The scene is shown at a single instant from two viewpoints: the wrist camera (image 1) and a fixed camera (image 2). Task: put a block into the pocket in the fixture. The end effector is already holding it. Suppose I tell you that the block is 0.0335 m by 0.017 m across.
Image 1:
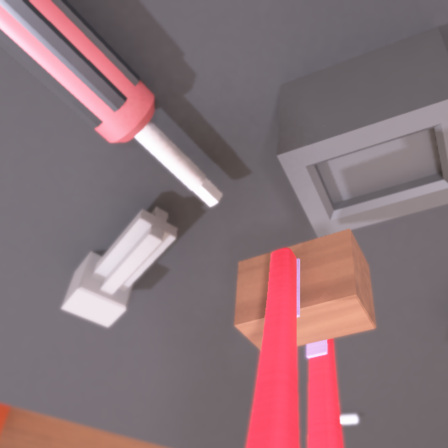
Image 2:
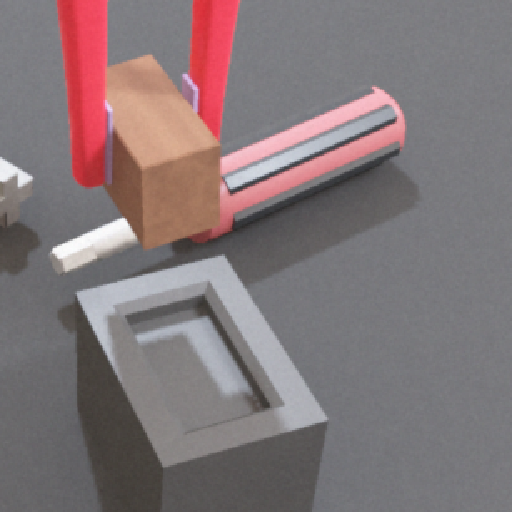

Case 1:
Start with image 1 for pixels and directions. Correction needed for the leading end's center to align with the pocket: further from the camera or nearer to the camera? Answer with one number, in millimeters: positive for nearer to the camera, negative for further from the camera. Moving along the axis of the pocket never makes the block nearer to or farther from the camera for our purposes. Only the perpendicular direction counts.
7.6

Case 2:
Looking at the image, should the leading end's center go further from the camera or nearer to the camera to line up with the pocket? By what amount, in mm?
Nearer, 7.6 mm

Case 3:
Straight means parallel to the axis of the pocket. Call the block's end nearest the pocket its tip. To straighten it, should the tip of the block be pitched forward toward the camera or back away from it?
The tip should be pitched back away from the camera.

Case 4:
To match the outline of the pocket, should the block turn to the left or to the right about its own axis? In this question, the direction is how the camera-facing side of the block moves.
Right

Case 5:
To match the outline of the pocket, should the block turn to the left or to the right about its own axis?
Right

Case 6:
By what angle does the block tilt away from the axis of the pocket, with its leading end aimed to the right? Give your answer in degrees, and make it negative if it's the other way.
-1

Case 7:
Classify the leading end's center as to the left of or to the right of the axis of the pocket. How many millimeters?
Left, 24.2 mm

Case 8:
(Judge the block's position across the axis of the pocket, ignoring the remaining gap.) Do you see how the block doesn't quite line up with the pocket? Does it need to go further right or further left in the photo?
It needs to go further right.
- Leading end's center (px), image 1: [304, 262]
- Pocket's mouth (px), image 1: [380, 176]
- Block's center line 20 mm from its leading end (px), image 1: [305, 321]
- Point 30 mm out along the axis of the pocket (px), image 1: [391, 248]
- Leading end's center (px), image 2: [149, 190]
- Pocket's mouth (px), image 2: [195, 353]
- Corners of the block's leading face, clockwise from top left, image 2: [83, 157], [153, 135], [220, 226], [144, 251]
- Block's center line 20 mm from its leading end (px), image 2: [146, 116]
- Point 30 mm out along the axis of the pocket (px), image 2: [203, 249]
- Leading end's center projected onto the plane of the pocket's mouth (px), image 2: [146, 278]
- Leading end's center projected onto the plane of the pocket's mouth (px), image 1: [304, 203]

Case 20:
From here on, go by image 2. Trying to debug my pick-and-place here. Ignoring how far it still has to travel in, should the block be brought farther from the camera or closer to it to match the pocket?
Closer

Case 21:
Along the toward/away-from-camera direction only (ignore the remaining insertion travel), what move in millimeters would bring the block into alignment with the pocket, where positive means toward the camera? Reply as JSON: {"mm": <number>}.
{"mm": 22.5}
